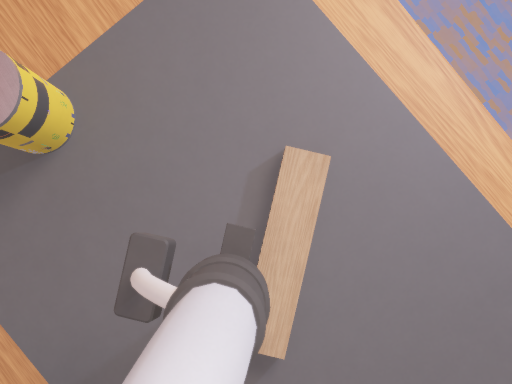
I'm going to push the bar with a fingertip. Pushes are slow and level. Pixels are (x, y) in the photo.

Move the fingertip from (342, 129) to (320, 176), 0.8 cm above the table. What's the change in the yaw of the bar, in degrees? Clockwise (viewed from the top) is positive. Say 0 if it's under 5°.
0

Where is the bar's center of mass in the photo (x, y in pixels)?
(284, 250)
